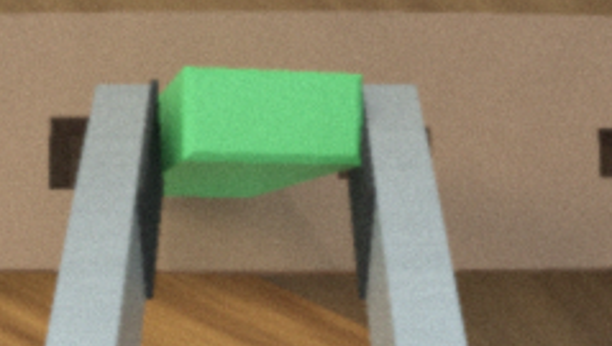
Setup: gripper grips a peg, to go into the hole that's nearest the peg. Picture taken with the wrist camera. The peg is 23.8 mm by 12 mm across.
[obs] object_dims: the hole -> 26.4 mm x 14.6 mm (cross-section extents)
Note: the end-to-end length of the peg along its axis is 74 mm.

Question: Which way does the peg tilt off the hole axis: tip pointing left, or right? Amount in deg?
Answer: 12.3° left
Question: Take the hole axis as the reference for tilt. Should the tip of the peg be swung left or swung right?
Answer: It should be swung right.
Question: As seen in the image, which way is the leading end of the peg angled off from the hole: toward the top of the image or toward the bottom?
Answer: top
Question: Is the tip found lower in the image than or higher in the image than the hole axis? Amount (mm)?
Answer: 3.0 mm lower
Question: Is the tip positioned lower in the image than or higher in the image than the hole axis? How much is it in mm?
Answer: 3.0 mm lower
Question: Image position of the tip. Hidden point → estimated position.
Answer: (188, 165)
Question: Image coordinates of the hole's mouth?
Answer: (114, 152)
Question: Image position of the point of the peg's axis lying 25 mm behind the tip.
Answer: (210, 152)
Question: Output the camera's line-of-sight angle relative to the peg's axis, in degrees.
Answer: 10.1
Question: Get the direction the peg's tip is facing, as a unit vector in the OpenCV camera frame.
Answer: [-0.21, 0.10, 0.97]
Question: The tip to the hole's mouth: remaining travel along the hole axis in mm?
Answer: Can't tell exactly from nearly end-on: roughly 0 to 16 mm. A look from the side would settle it.
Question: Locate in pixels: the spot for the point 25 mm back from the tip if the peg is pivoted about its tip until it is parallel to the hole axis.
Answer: (179, 147)
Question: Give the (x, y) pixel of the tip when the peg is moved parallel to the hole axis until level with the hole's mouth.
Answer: (189, 168)
